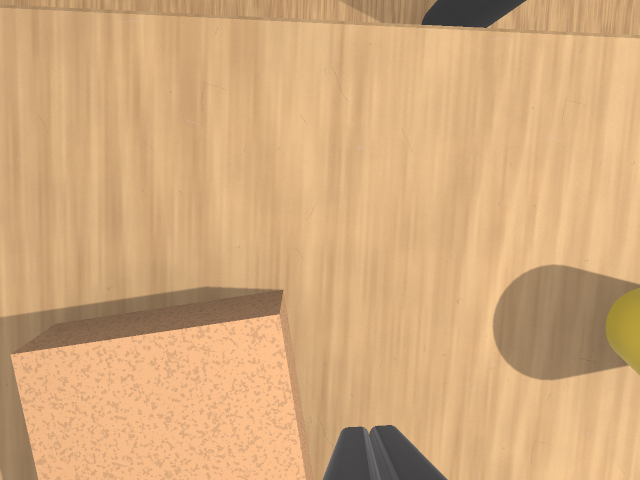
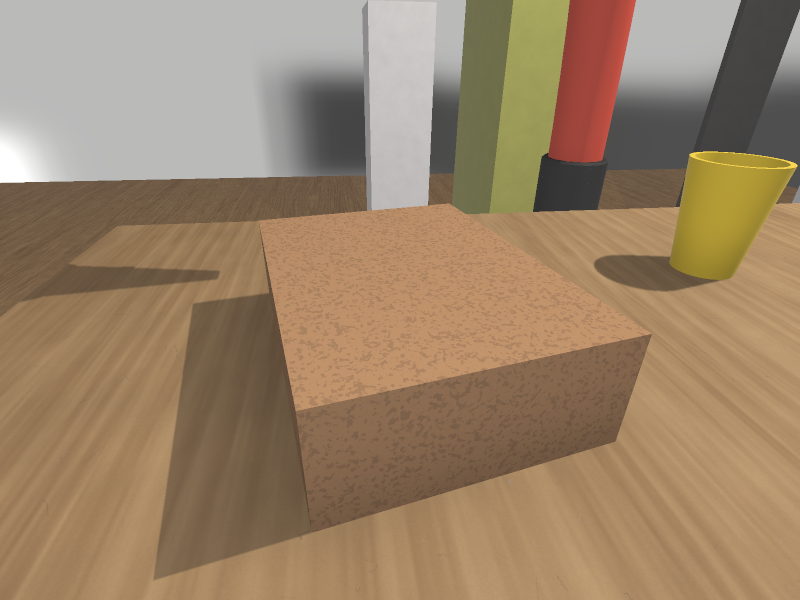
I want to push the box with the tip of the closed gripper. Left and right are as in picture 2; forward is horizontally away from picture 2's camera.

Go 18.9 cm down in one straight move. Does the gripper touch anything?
No.
